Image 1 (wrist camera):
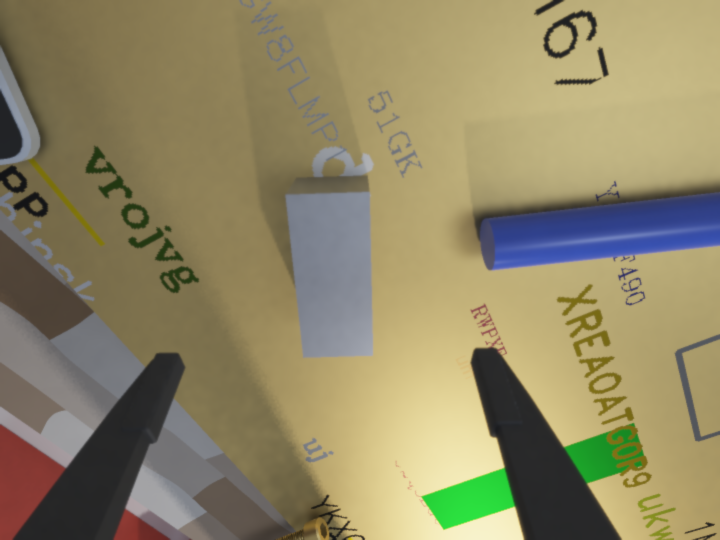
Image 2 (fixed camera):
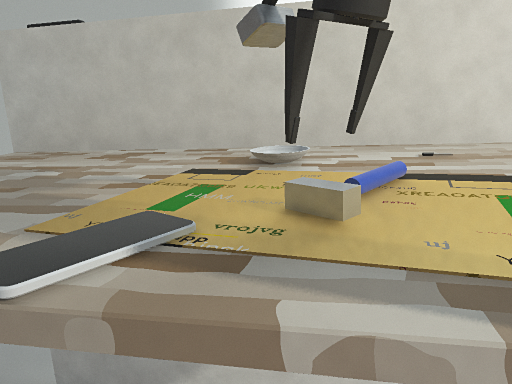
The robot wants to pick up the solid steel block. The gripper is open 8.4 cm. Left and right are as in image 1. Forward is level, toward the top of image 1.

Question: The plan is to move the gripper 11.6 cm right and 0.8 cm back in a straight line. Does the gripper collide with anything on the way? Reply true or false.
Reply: false
